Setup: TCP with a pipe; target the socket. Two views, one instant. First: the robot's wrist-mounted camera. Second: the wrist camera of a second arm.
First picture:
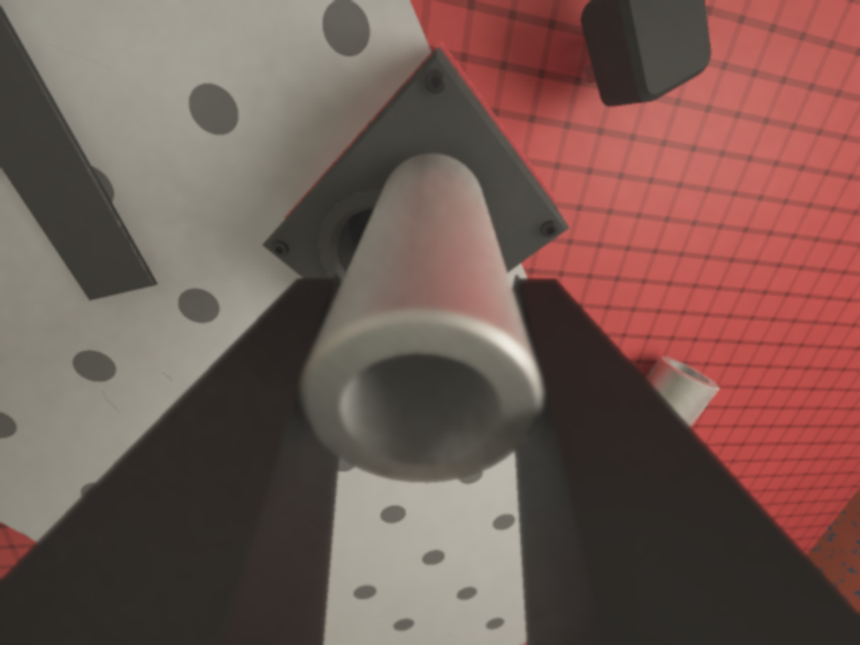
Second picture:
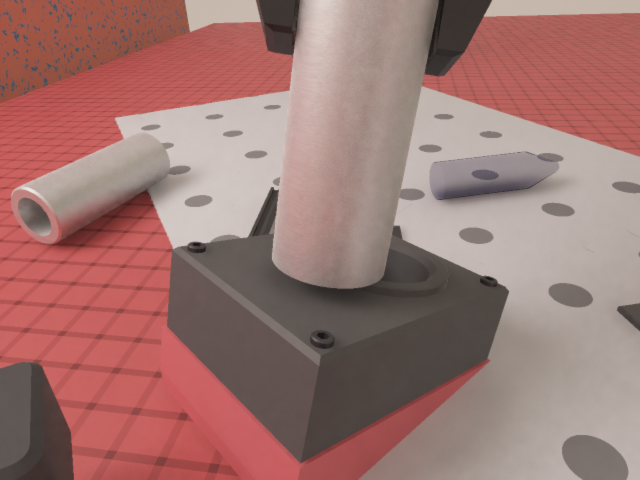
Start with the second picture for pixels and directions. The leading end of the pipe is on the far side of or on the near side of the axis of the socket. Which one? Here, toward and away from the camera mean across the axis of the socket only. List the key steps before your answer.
The second picture: tip at (328, 261), socket at (380, 257)
The first picture: tip at (432, 208), socket at (382, 256)
Let g be the gap along the axis, d the offset away from the second picture's camera, and s the offset to the right in the second picture
s ≈ -15.7 mm
In the second picture it looks -4.5 mm out along the axis: 0.94 g + 0.35 d + 0.02 s = -4.5
In the first picture it looks -20.1 mm out along the axis: 0.46 g + 0.86 d + 0.2 s = -20.1
Solving: g = 3.6 mm, d = -21.7 mm
Final answer: Near side
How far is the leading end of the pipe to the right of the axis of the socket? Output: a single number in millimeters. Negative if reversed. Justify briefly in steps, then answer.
Tip at (328, 261), socket at (380, 257)
Gap along the axis ≈ 3.4 mm
Pushed straight in, it lands at (326, 272)
Its miss has a component of 49.5 px left
Scale that way ≈ 3.15 px/mm
Offset = 49.5 / 3.15 = 15.7 mm
Final answer: -15.7
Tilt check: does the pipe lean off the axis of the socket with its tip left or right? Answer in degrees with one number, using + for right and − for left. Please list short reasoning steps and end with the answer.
Tip at (328, 261)
50 mm back along its center line: (355, 87)
If it were straight, that would be at (360, 88)
The difference has a component of 4.5 px left
At about 3.81 px/mm, that's 4.5 / 3.81 = 1.2 mm
Its rear end leans asin(1.2 / 50) = 1° that way, so its tip points right
Final answer: +1
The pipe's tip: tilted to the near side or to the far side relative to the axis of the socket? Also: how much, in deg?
Far side, 2 degrees
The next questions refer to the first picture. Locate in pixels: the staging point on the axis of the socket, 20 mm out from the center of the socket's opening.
(373, 283)
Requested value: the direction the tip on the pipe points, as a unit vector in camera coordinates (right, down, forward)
[0.00, -0.57, 0.82]
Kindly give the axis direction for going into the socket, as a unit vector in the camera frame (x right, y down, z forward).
[0.03, -0.59, 0.80]
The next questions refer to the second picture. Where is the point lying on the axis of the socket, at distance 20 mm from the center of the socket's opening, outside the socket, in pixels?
(392, 201)
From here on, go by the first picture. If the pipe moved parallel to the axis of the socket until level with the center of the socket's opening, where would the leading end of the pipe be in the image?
(432, 205)
